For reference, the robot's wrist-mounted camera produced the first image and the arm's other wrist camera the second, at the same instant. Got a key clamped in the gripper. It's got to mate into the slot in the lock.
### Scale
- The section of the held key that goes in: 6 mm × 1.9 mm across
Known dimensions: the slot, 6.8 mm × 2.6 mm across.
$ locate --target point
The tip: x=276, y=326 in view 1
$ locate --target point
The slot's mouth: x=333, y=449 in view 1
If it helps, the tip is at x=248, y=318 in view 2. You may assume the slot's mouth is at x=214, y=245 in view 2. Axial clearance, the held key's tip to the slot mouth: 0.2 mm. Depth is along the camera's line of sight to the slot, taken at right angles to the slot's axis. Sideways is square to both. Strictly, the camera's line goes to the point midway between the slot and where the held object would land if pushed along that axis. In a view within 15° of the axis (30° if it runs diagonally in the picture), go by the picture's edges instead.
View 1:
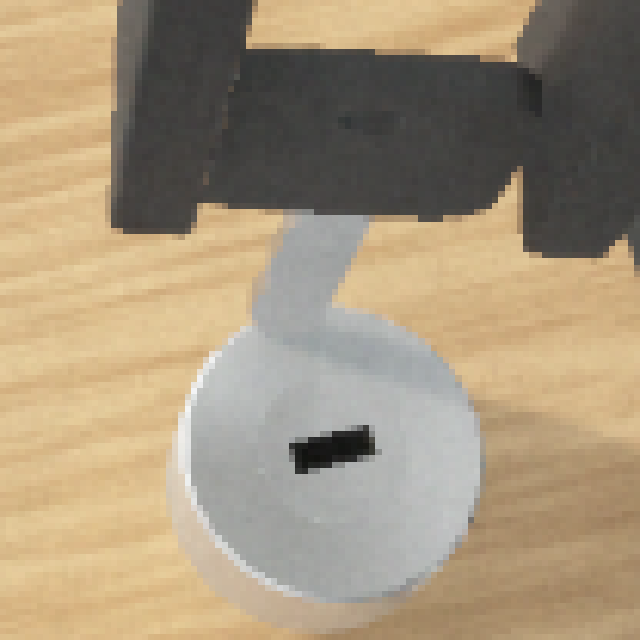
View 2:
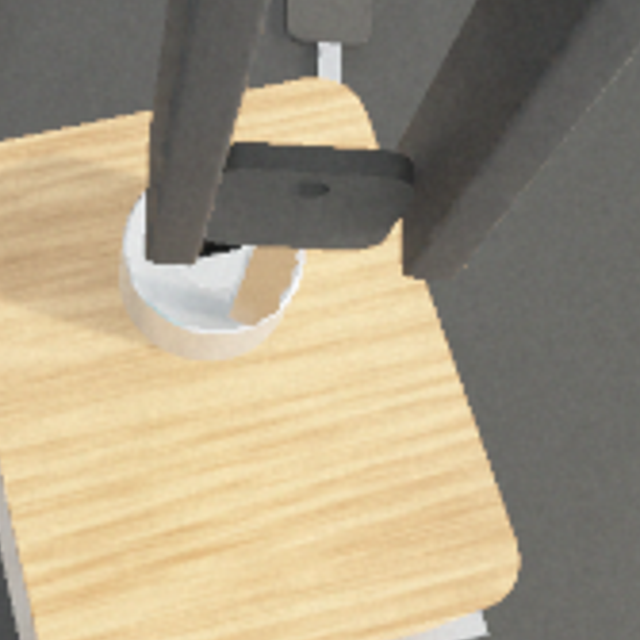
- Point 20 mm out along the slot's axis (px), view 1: x=376, y=378
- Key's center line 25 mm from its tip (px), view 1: x=321, y=220
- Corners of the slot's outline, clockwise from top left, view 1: x=288, y=442, x=369, y=424, x=378, y=455, x=297, y=474
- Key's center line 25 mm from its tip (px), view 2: x=277, y=251
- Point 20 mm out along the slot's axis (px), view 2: x=232, y=187
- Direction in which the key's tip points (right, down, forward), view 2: [-0.02, 0.38, 0.92]
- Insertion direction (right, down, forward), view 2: [-0.02, 0.38, 0.92]
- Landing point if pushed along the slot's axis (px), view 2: x=248, y=318
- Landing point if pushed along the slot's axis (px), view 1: x=276, y=327

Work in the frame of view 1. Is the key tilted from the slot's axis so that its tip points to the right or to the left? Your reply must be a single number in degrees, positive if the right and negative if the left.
0

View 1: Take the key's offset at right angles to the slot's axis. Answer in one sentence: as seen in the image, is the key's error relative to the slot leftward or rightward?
Its error is leftward.

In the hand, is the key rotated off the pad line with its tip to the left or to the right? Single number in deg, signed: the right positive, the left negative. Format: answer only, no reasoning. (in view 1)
0

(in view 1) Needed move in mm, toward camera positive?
7 mm

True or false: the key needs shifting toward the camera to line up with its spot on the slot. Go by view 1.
True

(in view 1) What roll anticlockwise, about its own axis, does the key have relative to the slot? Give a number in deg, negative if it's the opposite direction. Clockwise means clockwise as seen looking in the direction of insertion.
-17

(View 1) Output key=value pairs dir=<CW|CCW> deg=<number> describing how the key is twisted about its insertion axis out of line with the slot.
dir=CW deg=17
